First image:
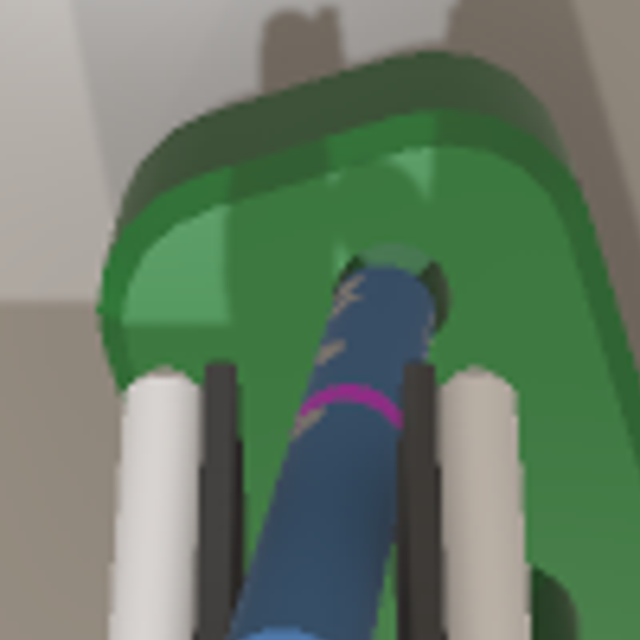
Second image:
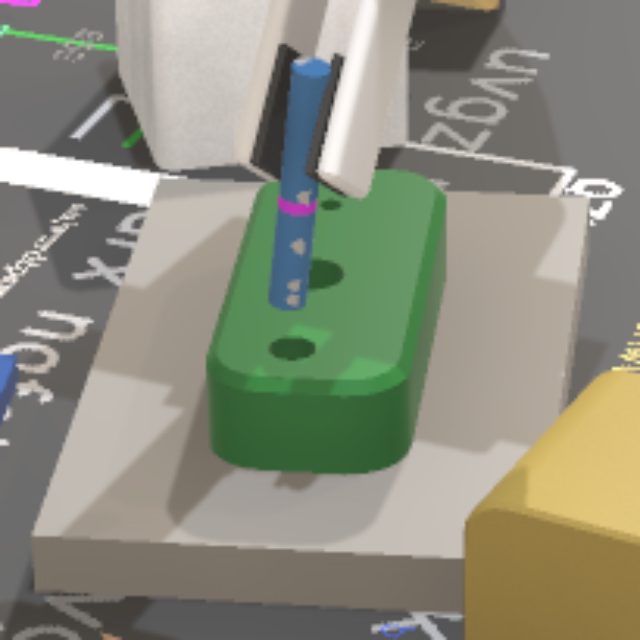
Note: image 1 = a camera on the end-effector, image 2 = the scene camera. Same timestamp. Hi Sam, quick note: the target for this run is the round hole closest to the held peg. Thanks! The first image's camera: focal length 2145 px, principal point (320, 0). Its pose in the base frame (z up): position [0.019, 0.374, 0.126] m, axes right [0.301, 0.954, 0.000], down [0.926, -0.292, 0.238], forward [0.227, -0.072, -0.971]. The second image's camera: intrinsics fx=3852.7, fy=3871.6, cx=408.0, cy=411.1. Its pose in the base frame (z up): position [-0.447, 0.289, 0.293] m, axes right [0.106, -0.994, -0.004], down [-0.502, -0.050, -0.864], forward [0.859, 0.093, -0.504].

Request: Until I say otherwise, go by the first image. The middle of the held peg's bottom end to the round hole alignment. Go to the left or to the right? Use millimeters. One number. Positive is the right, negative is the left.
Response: 0.6

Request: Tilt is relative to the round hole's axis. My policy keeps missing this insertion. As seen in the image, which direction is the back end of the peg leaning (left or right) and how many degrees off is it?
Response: Left, 7.1 degrees

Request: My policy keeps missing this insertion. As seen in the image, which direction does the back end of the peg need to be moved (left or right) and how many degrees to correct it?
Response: Right, 7.1 degrees

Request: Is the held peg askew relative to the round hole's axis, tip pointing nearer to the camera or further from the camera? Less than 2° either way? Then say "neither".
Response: neither

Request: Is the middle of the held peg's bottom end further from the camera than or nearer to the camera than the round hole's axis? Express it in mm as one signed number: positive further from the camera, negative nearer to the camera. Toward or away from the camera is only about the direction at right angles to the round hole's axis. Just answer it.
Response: -3.3

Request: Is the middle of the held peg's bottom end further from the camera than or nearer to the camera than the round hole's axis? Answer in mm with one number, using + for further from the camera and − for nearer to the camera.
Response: -3.3

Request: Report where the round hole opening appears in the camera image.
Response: (391, 299)

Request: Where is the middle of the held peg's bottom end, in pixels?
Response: (383, 312)

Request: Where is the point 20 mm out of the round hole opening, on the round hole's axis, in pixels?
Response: (404, 439)

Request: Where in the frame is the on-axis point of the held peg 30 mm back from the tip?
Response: (318, 568)

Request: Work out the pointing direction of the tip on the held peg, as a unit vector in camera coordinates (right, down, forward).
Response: [0.12, -0.23, 0.96]

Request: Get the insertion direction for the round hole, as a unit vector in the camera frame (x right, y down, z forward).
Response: [0.00, -0.24, 0.97]

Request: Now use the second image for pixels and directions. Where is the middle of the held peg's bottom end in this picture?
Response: (287, 300)

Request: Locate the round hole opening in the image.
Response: (292, 348)

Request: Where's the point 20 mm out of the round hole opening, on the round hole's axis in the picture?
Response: (289, 233)

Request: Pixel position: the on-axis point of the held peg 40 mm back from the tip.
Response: (311, 69)

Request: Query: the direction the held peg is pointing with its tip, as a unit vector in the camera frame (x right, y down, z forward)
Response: [-0.11, 0.83, 0.55]

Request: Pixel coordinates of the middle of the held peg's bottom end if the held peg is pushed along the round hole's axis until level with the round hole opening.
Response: (288, 358)

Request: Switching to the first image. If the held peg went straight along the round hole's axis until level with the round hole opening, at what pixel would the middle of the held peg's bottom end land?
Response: (378, 250)

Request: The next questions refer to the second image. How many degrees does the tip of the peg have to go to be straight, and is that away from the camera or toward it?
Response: 3.2°, toward the camera

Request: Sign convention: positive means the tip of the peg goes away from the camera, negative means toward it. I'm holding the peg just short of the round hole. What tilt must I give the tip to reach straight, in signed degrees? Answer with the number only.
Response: -3.2
